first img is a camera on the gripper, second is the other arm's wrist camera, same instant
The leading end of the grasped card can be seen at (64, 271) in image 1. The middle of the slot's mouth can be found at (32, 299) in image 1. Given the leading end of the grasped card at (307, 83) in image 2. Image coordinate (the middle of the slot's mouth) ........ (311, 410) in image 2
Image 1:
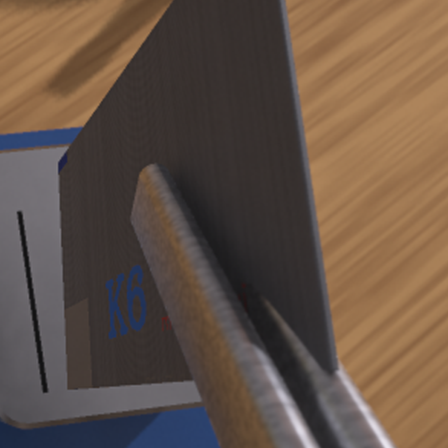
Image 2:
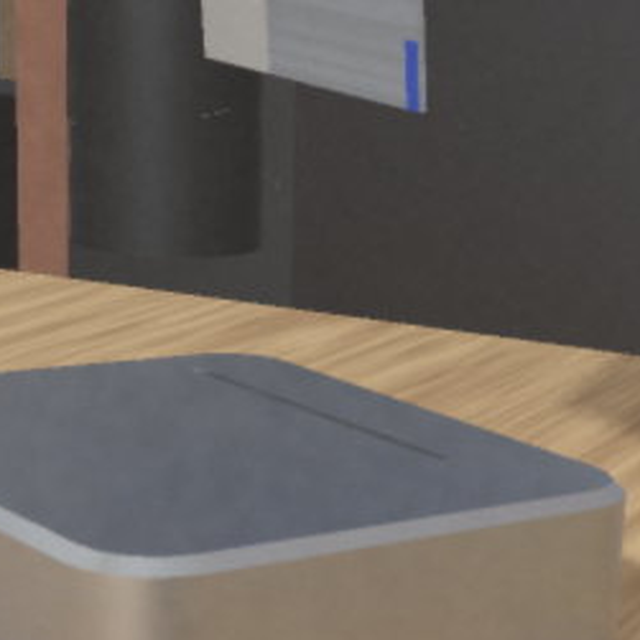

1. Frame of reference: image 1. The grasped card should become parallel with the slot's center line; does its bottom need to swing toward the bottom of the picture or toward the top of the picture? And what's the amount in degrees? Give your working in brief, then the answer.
Bottom at (64, 271)
50 mm back along its center line: (151, 206)
If it were straight, that would be at (125, 208)
The difference has a component of 3.3 px toward the top of the picture
At about 6.15 px/mm, that's 3.3 / 6.15 = 0.5 mm
Its rear end leans asin(0.5 / 50) = 1° that way, so its bottom points toward the bottom of the picture
Answer: up, 1 deg
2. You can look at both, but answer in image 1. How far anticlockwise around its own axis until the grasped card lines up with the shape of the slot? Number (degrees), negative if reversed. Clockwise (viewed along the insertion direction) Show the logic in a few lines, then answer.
Across its bottom, its midline runs from (59, 168) to (69, 383)
Matched to the slot, that would run from (48, 168) to (81, 382)
So it's rolled about 7° clockwise
Answer: 7
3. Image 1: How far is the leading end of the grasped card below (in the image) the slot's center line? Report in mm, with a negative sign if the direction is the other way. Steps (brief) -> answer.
Bottom at (64, 271), slot at (32, 299)
Gap along the axis ≈ 40.7 mm
Pushed straight in, it lands at (38, 297)
Its miss has a component of 1.1 px toward the top of the picture
Scale that way ≈ 3.34 px/mm
Offset = 1.1 / 3.34 = 0.3 mm
Answer: -0.3
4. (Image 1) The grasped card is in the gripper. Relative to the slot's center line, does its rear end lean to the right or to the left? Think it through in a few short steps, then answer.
Bottom at (64, 271)
50 mm back along its center line: (151, 206)
If it were straight, that would be at (125, 208)
The difference has a component of 26.5 px to the right
At about 6.31 px/mm, that's 26.5 / 6.31 = 4.2 mm
Its rear end leans asin(4.2 / 50) = 5° that way, so its bottom points to the left
Answer: right
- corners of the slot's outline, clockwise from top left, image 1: (17, 213), (22, 213), (48, 390), (42, 390)
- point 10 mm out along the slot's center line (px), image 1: (37, 293)
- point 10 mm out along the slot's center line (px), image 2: (313, 332)
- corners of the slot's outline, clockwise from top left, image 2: (191, 369), (202, 368), (446, 457), (435, 458)
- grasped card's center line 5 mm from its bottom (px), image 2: (306, 41)
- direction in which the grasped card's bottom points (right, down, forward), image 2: [-0.02, 0.93, 0.35]
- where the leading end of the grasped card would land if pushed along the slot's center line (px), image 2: (299, 412)
